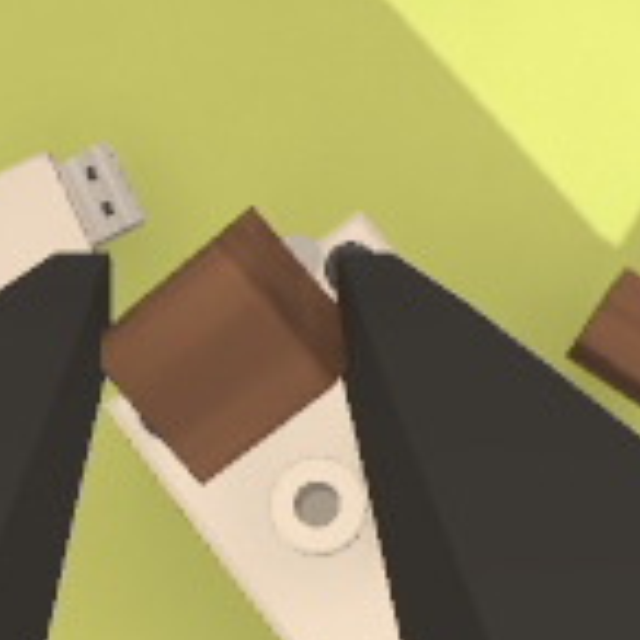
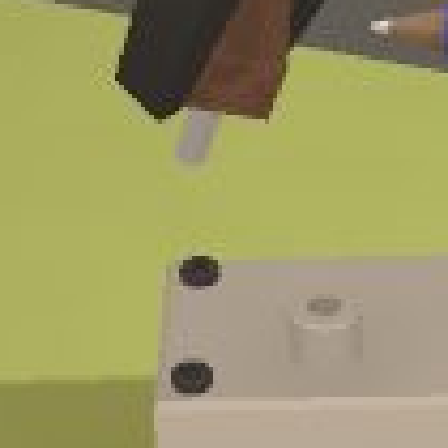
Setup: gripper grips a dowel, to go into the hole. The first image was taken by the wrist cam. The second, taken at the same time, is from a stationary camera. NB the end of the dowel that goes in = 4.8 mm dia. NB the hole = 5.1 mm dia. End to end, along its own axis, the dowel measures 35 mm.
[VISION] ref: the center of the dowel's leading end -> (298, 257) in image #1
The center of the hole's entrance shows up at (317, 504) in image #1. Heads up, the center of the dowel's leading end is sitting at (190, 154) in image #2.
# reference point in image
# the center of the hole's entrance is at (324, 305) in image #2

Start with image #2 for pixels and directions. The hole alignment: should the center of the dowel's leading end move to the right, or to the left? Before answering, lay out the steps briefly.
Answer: Tip at (190, 154), hole at (324, 305)
Gap along the axis ≈ 18.2 mm
Pushed straight in, it lands at (197, 257)
Its miss has a component of 124.7 px to the left
Scale that way ≈ 6.73 px/mm
Offset = 124.7 / 6.73 = 18.5 mm
Answer: Right
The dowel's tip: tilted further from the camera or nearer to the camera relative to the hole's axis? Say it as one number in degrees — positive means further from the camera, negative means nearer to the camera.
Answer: 26
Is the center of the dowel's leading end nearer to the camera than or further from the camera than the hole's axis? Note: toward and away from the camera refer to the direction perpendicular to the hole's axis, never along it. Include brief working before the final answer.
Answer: Tip at (190, 154), hole at (324, 305)
Gap along the axis ≈ 18.2 mm
Pushed straight in, it lands at (197, 257)
Its miss has a component of 55.1 px further from the camera
Scale that way ≈ 3.83 px/mm
Offset = 55.1 / 3.83 = 14.4 mm
Answer: Further
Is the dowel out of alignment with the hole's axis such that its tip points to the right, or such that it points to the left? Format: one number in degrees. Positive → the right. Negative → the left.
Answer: -14
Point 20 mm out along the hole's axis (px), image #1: (310, 492)
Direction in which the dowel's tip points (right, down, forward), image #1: [0.26, -0.17, 0.95]
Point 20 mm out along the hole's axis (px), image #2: (321, 190)
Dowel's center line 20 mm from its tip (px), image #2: (217, 77)
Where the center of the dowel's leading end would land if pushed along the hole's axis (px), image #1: (306, 294)
